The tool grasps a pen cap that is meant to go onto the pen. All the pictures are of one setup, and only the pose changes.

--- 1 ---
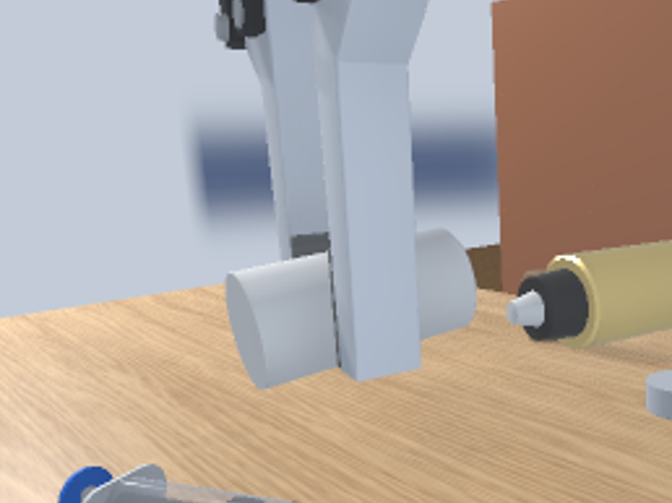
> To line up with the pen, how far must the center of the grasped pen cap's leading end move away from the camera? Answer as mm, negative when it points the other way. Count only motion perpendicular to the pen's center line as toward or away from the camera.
-6

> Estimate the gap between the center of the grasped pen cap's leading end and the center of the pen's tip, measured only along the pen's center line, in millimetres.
8

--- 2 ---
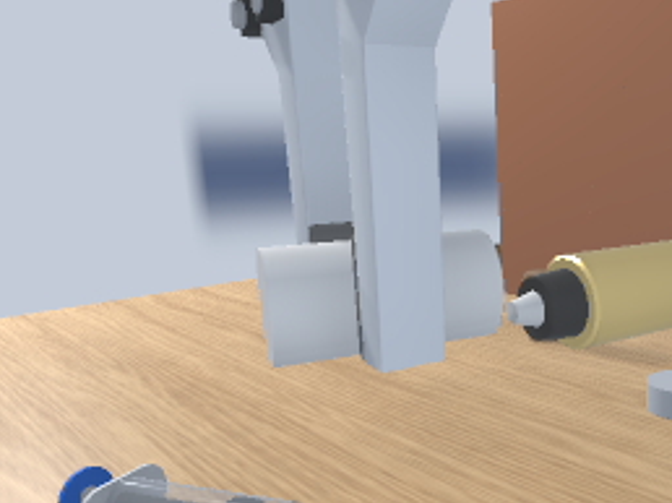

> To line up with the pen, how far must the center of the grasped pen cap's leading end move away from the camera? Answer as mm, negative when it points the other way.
1

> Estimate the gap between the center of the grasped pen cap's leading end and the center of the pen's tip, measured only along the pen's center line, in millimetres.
5

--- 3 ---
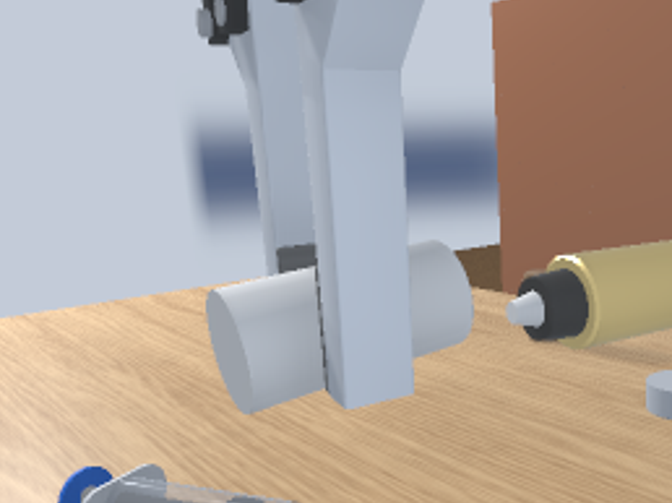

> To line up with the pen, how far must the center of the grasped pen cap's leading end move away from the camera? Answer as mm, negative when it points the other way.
-2

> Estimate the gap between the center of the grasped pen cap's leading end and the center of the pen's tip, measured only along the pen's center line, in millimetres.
11

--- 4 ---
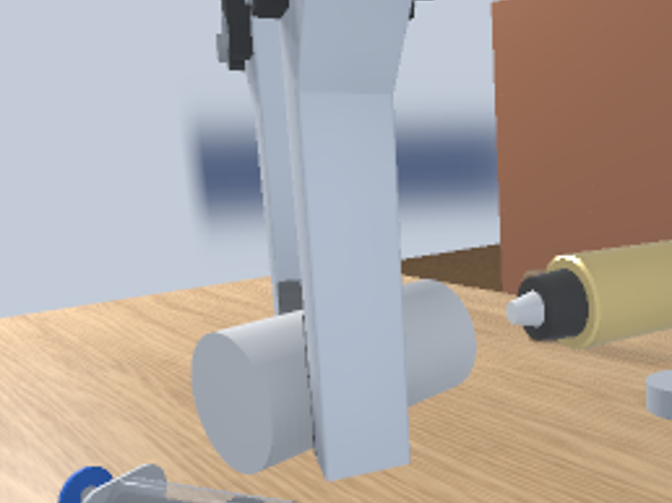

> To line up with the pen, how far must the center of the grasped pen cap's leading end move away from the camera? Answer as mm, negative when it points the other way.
2

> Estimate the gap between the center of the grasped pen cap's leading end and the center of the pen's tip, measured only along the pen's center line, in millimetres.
16

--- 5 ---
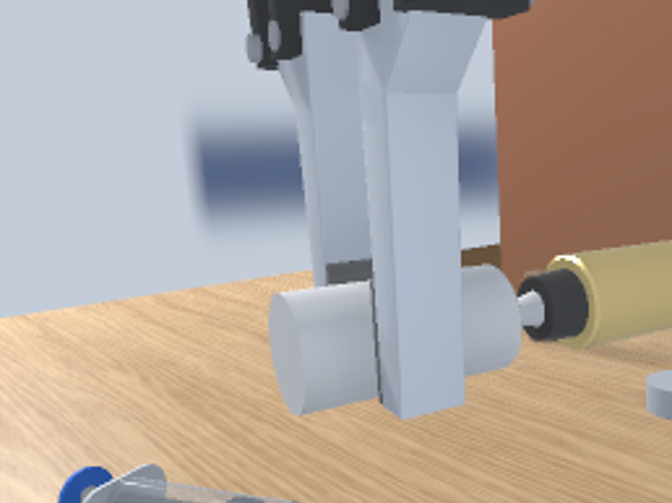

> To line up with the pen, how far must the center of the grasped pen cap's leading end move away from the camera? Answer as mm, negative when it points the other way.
0

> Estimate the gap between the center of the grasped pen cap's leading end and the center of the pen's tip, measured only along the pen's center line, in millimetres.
4

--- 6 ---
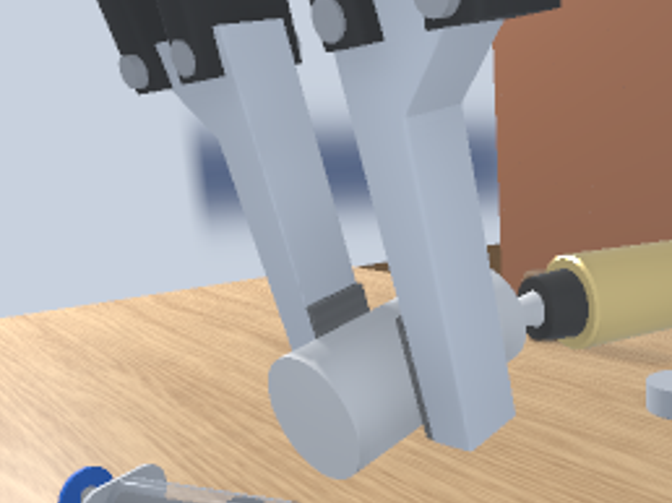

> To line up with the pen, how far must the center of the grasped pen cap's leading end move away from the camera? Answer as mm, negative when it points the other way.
3

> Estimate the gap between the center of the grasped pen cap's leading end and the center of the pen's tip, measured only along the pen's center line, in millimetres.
7
